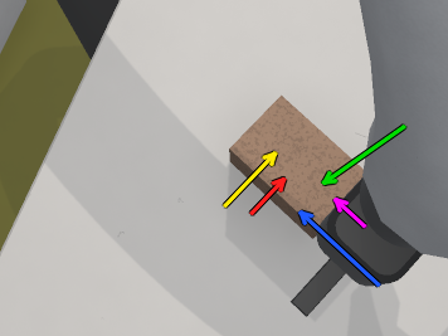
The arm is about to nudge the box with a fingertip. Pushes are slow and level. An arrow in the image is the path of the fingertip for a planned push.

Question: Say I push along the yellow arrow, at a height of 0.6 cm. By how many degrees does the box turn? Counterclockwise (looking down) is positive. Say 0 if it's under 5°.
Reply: -37
